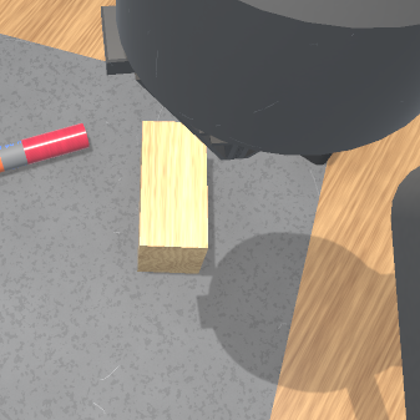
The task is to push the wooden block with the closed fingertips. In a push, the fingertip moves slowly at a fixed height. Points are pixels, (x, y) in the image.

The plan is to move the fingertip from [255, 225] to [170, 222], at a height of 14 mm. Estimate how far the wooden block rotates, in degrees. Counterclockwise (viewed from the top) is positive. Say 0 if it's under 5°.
-44

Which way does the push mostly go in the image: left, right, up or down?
left
